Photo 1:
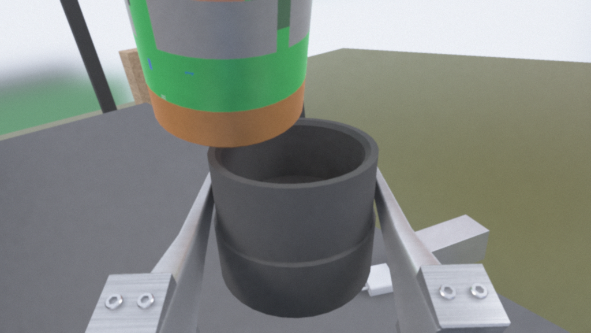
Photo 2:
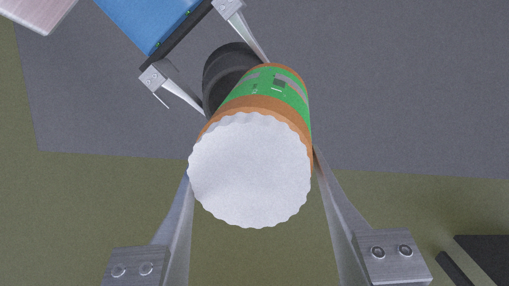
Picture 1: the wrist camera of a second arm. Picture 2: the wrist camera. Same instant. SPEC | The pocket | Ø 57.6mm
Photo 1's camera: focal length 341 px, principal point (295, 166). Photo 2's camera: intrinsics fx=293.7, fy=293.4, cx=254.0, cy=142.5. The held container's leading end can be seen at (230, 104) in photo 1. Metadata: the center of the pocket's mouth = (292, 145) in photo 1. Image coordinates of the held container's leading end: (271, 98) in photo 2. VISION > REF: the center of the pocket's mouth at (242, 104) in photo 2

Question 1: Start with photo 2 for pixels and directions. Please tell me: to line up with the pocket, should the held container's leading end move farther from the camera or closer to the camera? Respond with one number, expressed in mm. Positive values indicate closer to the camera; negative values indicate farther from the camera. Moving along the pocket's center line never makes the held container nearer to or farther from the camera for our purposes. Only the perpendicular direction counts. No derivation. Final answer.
-6.7
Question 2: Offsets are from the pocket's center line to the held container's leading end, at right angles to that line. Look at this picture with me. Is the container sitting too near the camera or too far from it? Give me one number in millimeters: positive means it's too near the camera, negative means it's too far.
+6.7 mm
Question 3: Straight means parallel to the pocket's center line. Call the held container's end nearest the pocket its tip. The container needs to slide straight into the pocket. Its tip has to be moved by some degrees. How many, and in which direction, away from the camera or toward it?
13 degrees, toward the camera.
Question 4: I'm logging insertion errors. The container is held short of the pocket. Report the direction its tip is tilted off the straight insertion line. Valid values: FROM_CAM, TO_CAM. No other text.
FROM_CAM
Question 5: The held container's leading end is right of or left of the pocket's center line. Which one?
right
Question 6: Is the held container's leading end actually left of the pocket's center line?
no
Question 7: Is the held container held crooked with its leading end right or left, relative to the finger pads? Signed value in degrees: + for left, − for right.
-10
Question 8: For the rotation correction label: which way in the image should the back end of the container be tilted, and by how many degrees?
Right, 12°
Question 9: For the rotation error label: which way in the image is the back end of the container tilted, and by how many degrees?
Left, 12°
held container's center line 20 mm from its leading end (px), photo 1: (227, 55)
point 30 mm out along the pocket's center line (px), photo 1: (290, 68)
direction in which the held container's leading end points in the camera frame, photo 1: [-0.06, 0.72, 0.69]
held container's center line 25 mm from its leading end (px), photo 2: (268, 109)
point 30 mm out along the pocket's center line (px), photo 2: (245, 122)
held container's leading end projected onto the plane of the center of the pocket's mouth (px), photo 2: (268, 90)
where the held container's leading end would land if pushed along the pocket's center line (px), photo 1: (235, 141)
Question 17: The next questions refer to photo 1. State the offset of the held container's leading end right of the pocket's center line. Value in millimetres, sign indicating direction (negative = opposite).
-23.3
